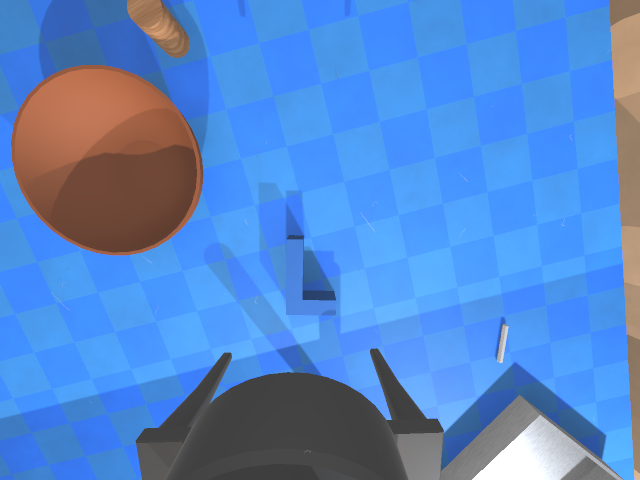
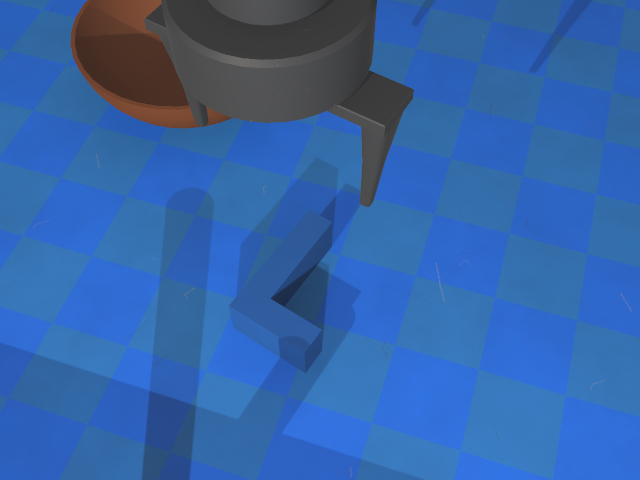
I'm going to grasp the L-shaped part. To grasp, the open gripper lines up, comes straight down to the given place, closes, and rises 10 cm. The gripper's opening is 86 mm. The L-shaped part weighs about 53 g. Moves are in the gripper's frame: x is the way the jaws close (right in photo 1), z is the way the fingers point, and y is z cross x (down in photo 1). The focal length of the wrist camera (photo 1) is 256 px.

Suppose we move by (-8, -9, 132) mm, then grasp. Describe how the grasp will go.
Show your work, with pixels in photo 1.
Open fingertips: (261, 276) and (338, 274)
Their height above the table: 12 mm
Way in: clear.
The fingers overlap it by 16 mm from their tips.
Width at the pads: 17 mm
Once gripped, the pads press on it head-on.
Weight: about 53 g
Center of mass: (302, 282), 11 mm horizontally from the middle of where it's gripped
The pads can hold that.
Answer: It's held firmly, and lifts cleanly.

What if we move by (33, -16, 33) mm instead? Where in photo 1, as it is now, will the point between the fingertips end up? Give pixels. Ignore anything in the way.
(348, 305)

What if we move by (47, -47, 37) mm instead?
(365, 264)
